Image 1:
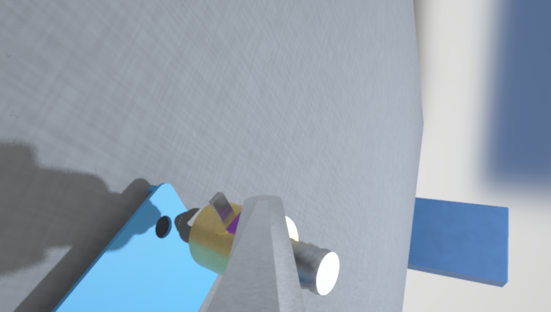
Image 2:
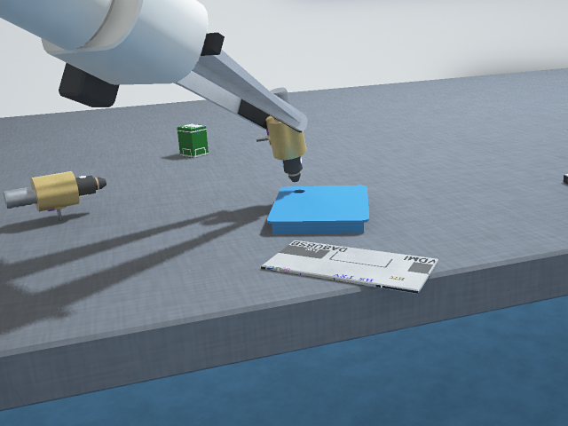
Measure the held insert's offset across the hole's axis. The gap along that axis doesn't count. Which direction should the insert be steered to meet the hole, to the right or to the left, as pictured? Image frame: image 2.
It should be steered to the right.
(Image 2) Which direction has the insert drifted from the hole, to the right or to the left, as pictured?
It has drifted to the left.
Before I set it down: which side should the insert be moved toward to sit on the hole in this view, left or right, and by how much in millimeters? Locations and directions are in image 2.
Right, 2 millimeters
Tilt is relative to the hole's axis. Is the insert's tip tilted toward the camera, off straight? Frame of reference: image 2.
No.
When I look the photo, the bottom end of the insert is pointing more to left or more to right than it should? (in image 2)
right
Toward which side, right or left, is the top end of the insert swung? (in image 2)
left
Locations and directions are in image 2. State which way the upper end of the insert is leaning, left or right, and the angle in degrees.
Left, 8 degrees
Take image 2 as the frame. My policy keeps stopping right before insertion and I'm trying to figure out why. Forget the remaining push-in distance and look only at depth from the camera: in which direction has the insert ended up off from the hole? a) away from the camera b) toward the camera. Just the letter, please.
a
